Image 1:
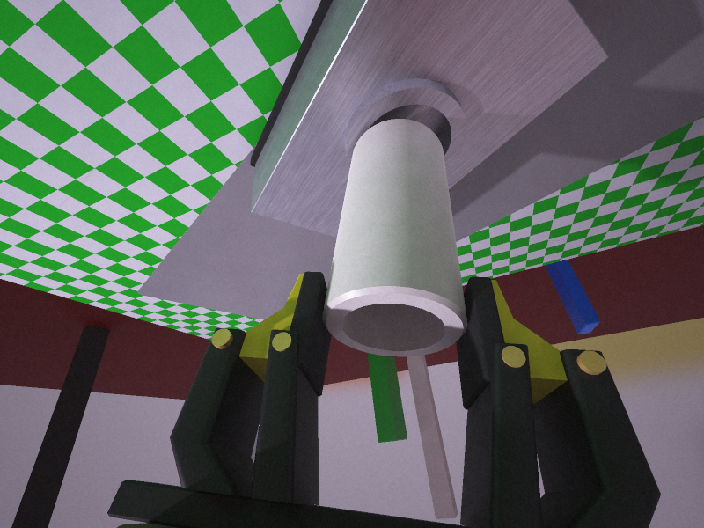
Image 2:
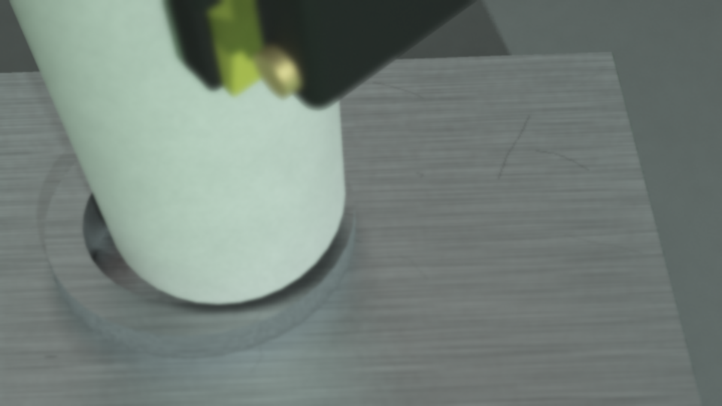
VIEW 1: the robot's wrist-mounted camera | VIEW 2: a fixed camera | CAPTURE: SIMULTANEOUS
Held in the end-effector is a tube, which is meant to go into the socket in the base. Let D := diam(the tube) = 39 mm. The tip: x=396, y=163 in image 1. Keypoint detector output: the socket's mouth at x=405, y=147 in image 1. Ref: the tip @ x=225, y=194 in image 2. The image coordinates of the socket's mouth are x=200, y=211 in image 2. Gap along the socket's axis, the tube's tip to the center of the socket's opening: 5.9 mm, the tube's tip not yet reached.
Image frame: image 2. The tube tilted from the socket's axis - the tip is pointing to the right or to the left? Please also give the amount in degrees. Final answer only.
3 degrees right

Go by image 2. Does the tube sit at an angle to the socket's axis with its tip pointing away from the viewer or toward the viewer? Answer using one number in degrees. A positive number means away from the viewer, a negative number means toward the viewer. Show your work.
Tip at x=225, y=194
30 mm back along its center line: x=201, y=91
If it were straight, that would be at x=204, y=53
The difference has a component of 32.3 px toward the viewer
At about 4.55 px/mm, that's 32.3 / 4.55 = 7.1 mm
Its rear end leans asin(7.1 / 30) = 14° that way, so its tip points away from the viewer
=> 14

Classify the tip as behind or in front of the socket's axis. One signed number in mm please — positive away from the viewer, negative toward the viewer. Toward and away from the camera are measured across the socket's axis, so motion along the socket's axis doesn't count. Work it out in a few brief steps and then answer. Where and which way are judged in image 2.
Image 2: tip at x=225, y=194, socket at x=200, y=211
Image 1: tip at x=396, y=163, socket at x=405, y=147
Let g be the gap along the axis, d the offset away from image 2's camera, and s the offset to the right in image 2
s ≈ 4.6 mm
In image 2 it looks 2.0 mm out along the axis: 0.68 g + 0.73 d - 0.01 s = 2.0
In image 1 it looks -5.2 mm across the axis (right is positive): 0.72 d - 0.7 s = -5.2
Solving: g = 6.0 mm, d = -2.8 mm
=> -2.8

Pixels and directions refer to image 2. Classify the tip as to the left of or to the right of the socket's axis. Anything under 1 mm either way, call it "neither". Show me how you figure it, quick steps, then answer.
Tip at x=225, y=194, socket at x=200, y=211
Gap along the axis ≈ 5.9 mm
Pushed straight in, it lands at x=229, y=218
Its miss has a component of 27.7 px to the right
Scale that way ≈ 6.01 px/mm
Offset = 27.7 / 6.01 = 4.6 mm
=> right
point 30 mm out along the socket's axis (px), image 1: x=419, y=199
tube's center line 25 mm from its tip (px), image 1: x=395, y=201
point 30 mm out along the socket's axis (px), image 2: x=176, y=76
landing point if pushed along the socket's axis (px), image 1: x=394, y=154

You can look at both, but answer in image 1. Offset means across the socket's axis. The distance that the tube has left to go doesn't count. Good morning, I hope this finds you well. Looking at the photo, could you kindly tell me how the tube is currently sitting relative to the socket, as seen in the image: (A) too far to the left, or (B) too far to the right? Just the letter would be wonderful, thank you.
A

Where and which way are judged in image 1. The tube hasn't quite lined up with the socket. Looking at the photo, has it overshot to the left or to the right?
It has overshot to the left.
